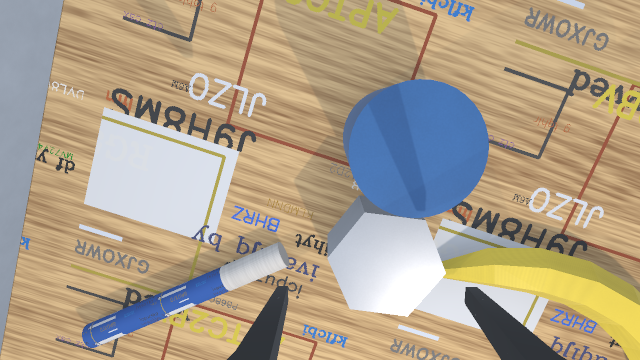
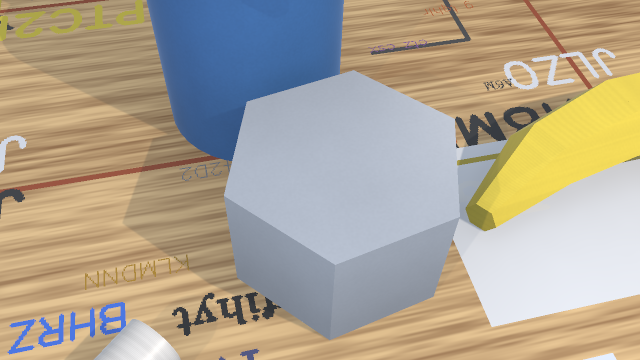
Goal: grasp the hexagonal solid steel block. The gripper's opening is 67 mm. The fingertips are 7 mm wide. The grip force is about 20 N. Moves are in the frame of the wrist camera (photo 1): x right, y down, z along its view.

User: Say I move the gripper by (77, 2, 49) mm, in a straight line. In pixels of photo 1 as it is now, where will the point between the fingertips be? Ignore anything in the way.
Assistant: (512, 268)

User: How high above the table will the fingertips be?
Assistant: 45 mm

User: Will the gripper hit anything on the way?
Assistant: No.

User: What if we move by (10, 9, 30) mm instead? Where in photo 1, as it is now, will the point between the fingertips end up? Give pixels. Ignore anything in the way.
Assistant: (387, 294)

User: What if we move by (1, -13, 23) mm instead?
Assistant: (370, 248)

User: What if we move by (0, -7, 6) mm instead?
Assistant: (373, 271)

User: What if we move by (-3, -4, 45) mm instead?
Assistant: (357, 259)
